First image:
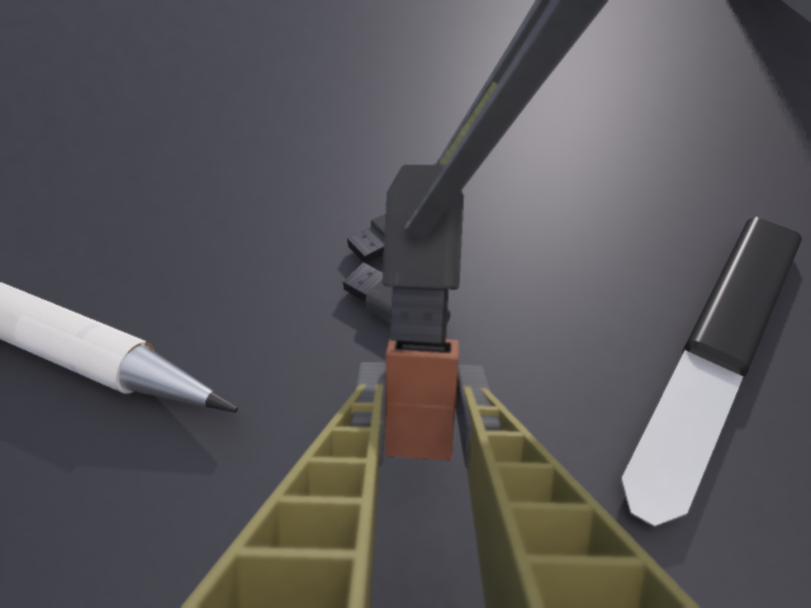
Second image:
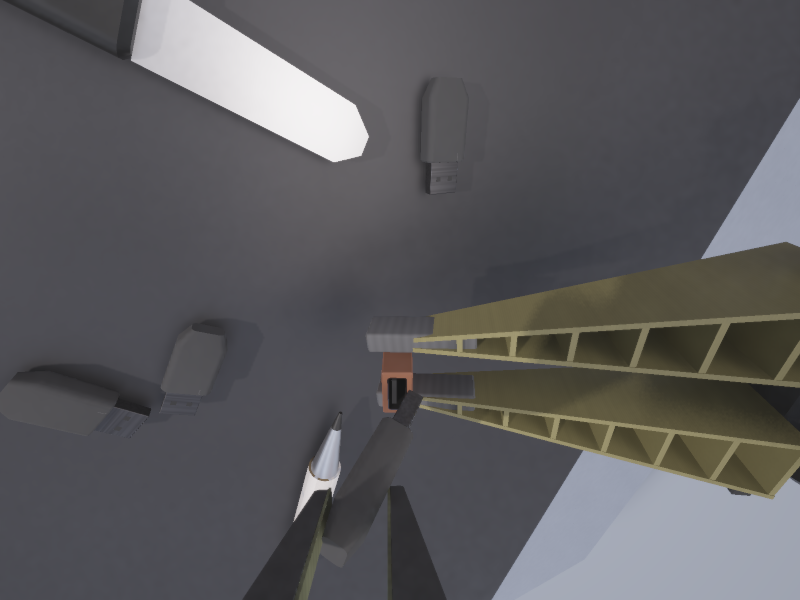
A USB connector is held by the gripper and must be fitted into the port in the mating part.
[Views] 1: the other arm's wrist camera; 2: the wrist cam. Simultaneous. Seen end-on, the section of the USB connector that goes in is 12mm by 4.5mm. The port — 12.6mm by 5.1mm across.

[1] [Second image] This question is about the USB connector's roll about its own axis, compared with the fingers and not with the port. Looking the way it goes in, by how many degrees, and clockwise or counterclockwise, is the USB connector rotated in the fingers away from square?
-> It's rotated 14° clockwise away from square.
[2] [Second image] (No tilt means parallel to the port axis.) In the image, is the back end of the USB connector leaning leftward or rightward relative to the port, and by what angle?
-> Leftward, 24°
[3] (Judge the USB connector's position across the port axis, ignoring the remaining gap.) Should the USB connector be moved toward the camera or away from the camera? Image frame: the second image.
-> toward the camera
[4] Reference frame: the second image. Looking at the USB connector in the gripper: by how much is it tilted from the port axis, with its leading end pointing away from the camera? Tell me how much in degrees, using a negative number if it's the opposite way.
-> 0
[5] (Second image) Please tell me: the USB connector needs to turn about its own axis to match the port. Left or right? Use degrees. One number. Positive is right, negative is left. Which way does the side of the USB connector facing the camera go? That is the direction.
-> -14
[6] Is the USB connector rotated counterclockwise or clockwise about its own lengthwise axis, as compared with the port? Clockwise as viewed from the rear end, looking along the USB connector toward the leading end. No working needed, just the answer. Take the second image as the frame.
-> Clockwise
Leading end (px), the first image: (417, 341)
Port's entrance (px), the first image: (423, 346)
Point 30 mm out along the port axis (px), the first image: (427, 221)
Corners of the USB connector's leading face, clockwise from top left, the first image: (389, 340), (395, 339), (446, 343), (440, 344)
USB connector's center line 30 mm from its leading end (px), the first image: (424, 207)
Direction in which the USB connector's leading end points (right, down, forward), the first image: [-0.05, 1.00, 0.01]
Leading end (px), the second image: (411, 405)
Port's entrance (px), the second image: (397, 394)
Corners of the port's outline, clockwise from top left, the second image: (388, 378), (406, 378), (405, 409), (389, 408)
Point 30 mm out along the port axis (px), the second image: (394, 501)
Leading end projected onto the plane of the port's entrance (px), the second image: (411, 396)
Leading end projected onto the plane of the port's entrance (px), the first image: (417, 354)
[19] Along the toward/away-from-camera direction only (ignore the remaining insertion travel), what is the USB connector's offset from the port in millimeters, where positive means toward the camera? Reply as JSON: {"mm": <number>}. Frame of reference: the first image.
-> {"mm": 4}
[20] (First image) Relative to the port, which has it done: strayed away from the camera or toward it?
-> toward
